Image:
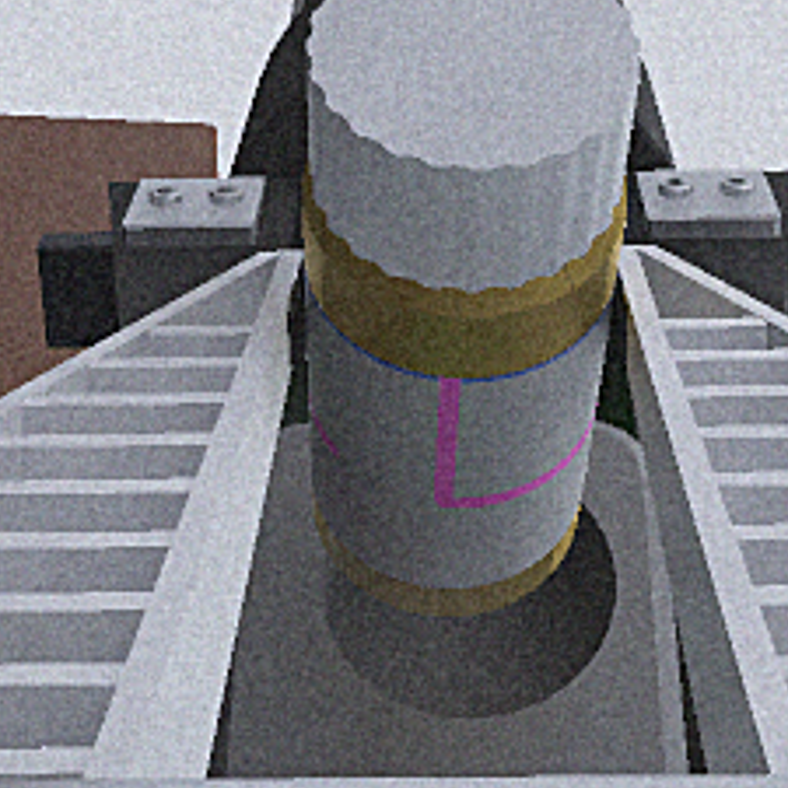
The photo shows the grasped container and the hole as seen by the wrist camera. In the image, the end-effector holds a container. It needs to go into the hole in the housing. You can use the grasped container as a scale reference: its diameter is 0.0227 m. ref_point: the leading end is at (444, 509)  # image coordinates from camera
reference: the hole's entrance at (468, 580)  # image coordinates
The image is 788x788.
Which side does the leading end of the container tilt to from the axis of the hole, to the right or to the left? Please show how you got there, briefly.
Leading end at (444, 509)
50 mm back along its center line: (469, 112)
If it were straight, that would be at (428, 115)
The difference has a component of 41.5 px to the right
At about 14.98 px/mm, that's 41.5 / 14.98 = 2.8 mm
Its back end leans asin(2.8 / 50) = 3° that way, so its leading end points to the left
Answer: left
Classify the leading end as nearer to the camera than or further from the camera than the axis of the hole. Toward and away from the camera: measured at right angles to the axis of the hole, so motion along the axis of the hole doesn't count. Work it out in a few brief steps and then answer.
Leading end at (444, 509), hole at (468, 580)
Gap along the axis ≈ 10.1 mm
Pushed straight in, it lands at (447, 568)
Its miss has a component of 12.9 px further from the camera
Scale that way ≈ 9.9 px/mm
Offset = 12.9 / 9.9 = 1.3 mm
Answer: further
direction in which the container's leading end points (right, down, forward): [-0.02, 0.66, 0.75]
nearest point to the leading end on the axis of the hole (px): (467, 521)
